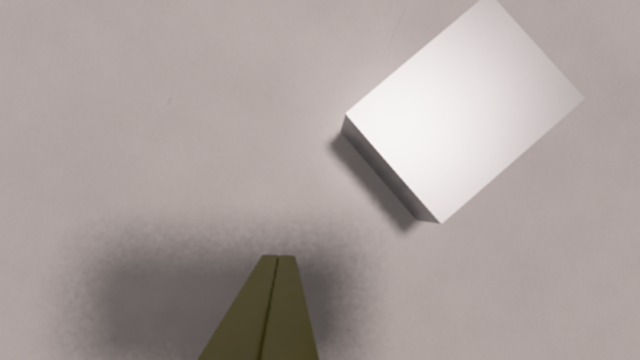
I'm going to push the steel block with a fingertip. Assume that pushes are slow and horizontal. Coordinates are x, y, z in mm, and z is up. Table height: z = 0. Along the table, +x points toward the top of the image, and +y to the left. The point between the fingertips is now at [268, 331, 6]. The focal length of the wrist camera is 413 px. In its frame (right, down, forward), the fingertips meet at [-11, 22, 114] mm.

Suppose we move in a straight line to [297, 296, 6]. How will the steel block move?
It slides along with almost no turn.

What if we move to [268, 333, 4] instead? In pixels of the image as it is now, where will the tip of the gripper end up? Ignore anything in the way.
[272, 258]
